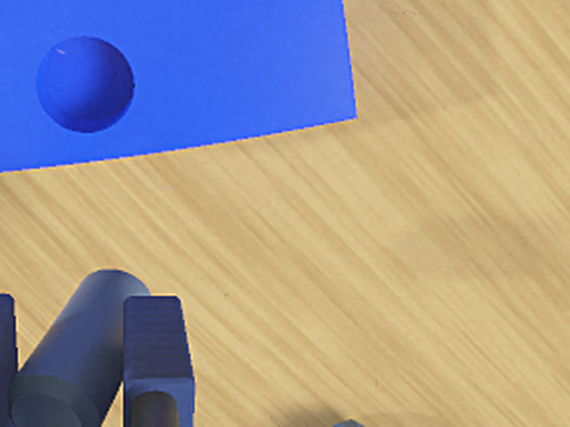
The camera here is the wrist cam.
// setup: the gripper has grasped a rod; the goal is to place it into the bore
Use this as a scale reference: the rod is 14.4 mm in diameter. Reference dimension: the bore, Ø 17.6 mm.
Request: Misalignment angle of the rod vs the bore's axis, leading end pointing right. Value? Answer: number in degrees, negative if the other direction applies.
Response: +10.5

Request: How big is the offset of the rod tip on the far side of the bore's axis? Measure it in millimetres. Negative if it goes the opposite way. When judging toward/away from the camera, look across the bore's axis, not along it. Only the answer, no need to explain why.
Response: +36.1

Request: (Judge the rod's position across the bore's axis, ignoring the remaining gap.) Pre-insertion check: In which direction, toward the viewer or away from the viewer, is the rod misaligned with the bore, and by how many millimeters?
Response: Away from the viewer, 36.1 mm

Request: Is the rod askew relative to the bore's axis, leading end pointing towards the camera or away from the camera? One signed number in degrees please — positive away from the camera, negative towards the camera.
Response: -4.8

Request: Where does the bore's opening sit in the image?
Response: [84, 85]

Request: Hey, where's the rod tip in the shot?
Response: [118, 297]

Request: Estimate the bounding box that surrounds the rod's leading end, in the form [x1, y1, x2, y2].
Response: [90, 273, 145, 320]

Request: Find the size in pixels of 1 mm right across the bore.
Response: 5.7

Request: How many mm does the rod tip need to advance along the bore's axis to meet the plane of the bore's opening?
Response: Unclear when looking along the axis: about 0 to 10 mm. A side view would settle it.

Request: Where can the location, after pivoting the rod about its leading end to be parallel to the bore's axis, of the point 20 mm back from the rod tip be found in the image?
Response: [108, 356]

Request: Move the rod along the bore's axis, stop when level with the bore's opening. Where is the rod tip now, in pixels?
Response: [120, 283]
